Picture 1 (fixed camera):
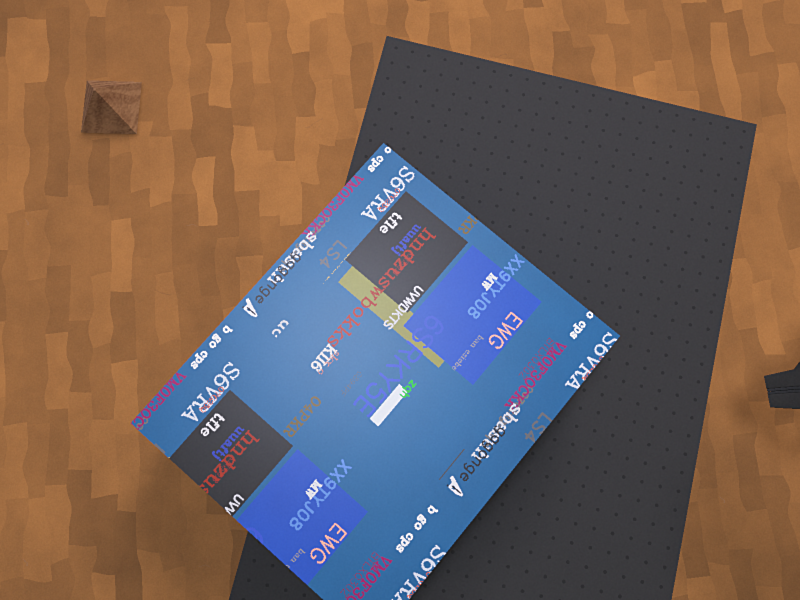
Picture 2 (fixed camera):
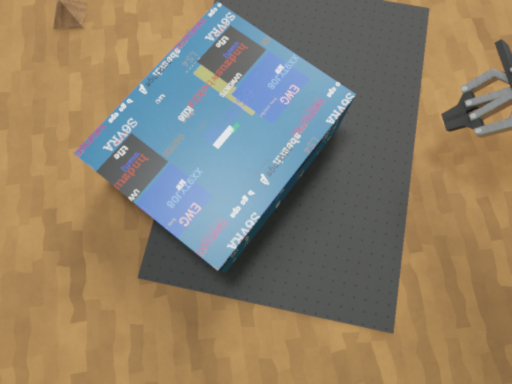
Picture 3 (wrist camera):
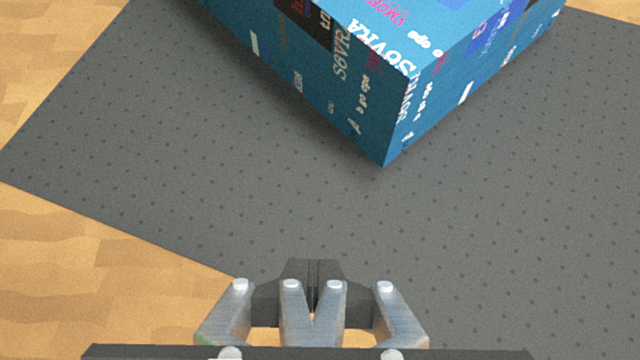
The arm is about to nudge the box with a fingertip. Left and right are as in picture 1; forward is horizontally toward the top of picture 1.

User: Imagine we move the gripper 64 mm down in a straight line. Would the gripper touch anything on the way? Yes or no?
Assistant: No
